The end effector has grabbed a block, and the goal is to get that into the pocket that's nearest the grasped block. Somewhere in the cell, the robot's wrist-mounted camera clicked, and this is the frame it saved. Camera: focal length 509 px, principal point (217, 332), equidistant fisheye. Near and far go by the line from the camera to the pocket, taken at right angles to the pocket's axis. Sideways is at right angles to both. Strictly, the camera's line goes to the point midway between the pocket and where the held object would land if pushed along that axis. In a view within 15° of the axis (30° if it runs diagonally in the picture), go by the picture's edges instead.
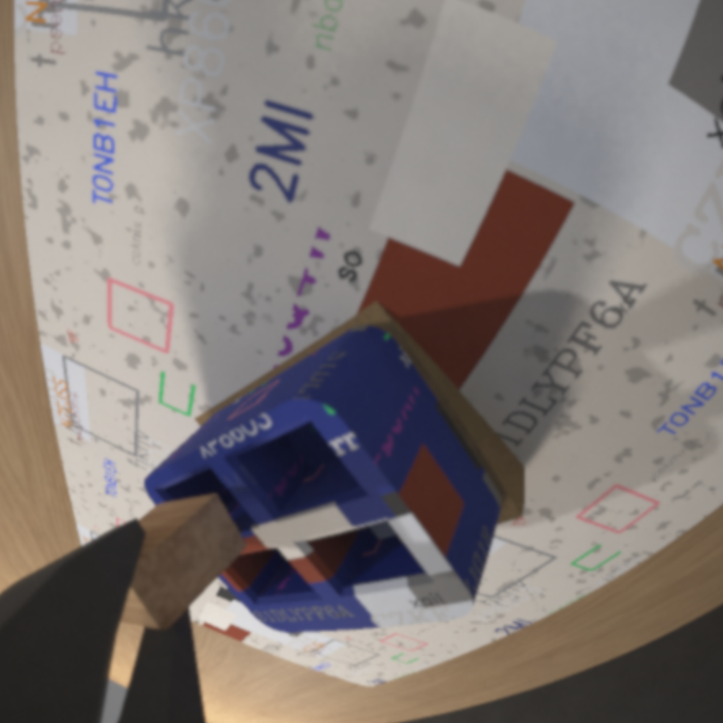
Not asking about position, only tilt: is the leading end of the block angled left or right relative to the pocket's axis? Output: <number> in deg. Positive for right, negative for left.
4
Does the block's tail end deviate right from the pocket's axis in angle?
no
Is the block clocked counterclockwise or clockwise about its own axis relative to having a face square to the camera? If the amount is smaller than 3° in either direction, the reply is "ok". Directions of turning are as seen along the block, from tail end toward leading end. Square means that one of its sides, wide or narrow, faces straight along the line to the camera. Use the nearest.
clockwise
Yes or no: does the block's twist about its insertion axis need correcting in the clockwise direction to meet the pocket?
No
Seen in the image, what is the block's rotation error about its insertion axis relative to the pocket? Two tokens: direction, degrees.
clockwise 8
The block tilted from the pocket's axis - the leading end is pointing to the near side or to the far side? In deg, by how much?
far side, 5°
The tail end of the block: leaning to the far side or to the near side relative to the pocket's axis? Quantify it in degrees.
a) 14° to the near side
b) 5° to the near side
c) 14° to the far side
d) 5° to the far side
b
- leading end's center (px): (202, 522)
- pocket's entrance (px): (203, 507)
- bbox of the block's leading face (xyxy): [163, 495, 245, 546]
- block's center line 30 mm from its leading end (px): (134, 583)
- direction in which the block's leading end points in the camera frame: [0.58, -0.32, 0.75]
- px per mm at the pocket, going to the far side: 1.6
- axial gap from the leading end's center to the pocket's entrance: 5 mm
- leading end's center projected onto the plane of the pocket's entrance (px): (211, 512)
